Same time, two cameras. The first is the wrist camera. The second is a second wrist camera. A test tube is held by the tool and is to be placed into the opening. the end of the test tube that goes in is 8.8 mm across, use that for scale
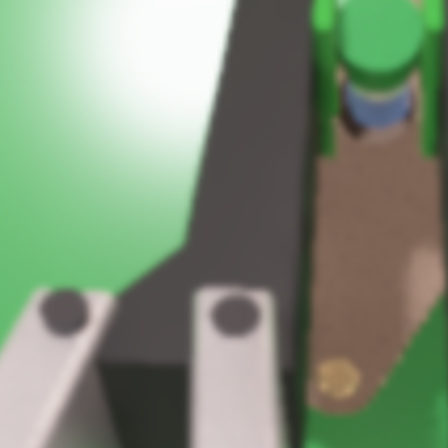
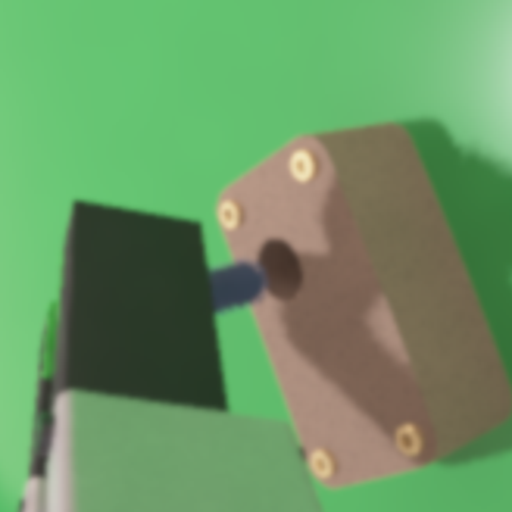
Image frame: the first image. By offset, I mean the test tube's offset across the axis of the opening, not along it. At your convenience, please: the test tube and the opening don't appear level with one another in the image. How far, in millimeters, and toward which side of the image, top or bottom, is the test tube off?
Toward the bottom, 1.4 mm
